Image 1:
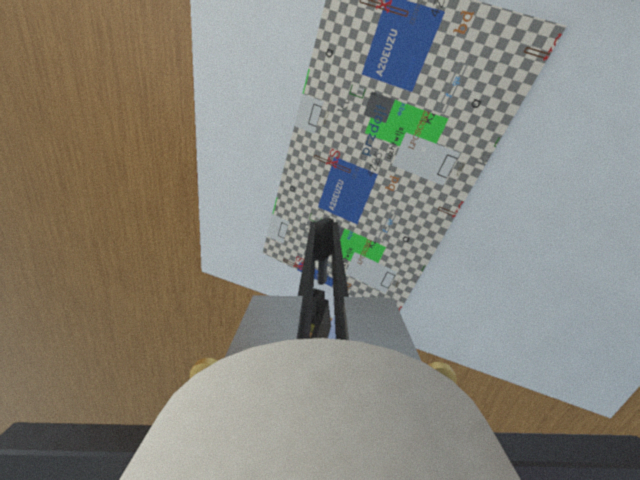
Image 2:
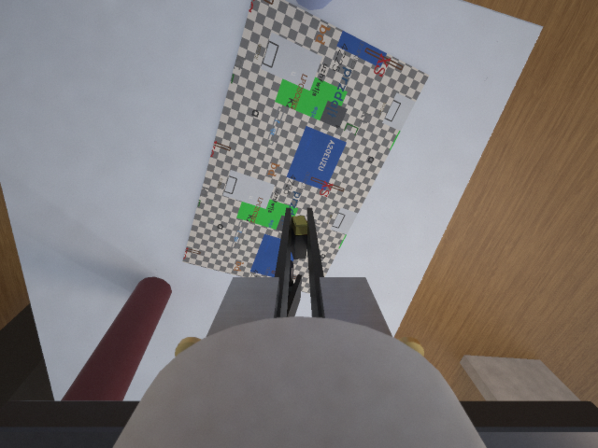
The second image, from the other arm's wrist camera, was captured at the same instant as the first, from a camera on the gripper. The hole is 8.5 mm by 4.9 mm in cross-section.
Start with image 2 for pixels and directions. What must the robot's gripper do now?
Twist the grasped part 3° clockwise, as seen from its tail end. Move the grasped part 0.4 cm right and 0.1 cm away from the camera. Then push it straight in.
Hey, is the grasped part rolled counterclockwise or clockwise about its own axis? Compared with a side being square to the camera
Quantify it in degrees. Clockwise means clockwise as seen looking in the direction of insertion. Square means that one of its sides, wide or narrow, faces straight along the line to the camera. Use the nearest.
Unclear from this view: somewhere between 18° clockwise and 14° counterclockwise. I'd look again from closer, or from another side.
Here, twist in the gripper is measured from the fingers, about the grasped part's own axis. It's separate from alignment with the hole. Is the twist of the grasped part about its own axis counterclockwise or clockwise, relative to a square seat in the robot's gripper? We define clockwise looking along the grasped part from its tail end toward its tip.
clockwise
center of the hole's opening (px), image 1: (315, 293)
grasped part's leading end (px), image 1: (322, 282)
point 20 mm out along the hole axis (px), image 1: (315, 261)
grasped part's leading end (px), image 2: (290, 264)
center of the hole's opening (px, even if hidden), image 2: (297, 253)
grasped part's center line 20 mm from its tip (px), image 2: (288, 286)
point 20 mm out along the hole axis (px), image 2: (296, 277)
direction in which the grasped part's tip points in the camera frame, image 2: [0.07, -0.84, -0.53]
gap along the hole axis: 0.8 cm
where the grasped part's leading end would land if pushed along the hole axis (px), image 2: (291, 253)
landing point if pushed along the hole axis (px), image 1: (321, 294)
